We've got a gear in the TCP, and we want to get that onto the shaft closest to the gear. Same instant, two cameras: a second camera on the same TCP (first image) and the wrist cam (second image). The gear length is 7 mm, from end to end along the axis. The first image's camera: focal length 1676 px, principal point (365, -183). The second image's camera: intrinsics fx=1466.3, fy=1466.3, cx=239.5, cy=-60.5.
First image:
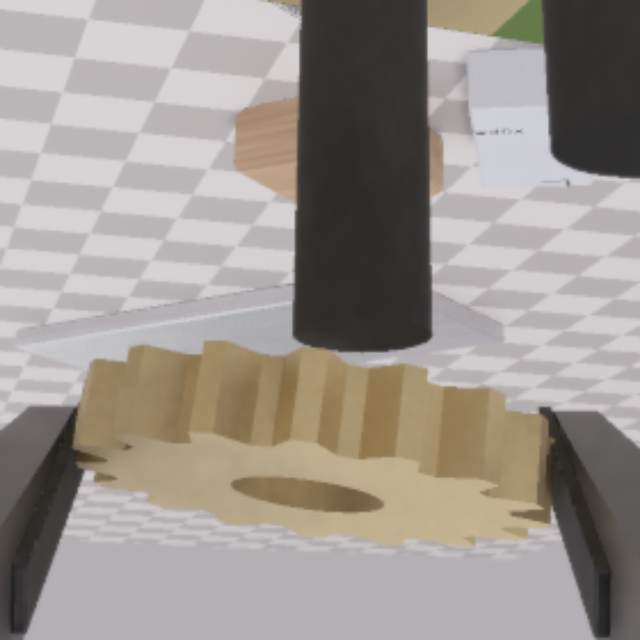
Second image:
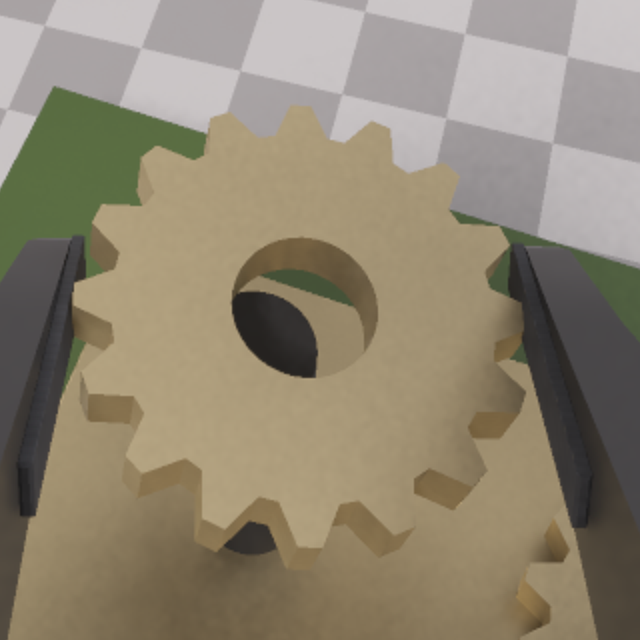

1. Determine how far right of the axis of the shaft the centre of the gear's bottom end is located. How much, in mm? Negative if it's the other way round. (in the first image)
-3.9
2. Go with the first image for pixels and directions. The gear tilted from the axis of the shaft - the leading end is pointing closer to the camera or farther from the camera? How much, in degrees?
Farther, 2 deg
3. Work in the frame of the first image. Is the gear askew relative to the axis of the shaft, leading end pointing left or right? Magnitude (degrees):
Right, 7 deg
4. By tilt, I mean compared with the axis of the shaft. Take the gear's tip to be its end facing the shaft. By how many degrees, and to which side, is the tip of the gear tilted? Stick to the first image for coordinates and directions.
7° to the right
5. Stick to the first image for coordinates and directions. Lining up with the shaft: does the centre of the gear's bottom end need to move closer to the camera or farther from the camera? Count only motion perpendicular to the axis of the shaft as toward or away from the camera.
Farther
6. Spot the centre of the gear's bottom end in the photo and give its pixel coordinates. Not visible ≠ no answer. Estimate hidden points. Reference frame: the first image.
(318, 411)
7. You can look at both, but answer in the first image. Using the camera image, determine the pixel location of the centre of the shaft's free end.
(362, 335)
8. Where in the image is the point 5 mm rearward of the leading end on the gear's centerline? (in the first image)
(310, 470)
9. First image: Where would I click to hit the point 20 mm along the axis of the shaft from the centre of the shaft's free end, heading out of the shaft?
(361, 574)
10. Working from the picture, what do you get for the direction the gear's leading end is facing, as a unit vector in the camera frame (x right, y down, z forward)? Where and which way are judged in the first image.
[0.12, -0.84, 0.53]
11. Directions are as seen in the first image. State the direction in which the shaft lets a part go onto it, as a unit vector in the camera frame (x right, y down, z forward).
[0.00, -0.86, 0.51]
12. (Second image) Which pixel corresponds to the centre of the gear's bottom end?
(294, 335)
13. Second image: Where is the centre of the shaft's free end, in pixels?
(252, 351)
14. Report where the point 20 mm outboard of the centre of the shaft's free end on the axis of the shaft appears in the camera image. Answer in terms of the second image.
(253, 259)
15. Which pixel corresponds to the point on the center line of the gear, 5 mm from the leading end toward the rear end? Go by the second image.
(301, 314)
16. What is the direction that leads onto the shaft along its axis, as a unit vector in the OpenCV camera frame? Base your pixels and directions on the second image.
[0.01, 0.62, 0.78]
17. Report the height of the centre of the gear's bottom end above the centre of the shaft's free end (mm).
6.9 mm
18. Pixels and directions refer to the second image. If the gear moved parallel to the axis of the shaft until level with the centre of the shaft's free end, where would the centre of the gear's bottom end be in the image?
(292, 364)
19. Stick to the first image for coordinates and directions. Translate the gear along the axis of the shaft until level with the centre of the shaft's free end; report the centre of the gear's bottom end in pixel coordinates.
(319, 331)
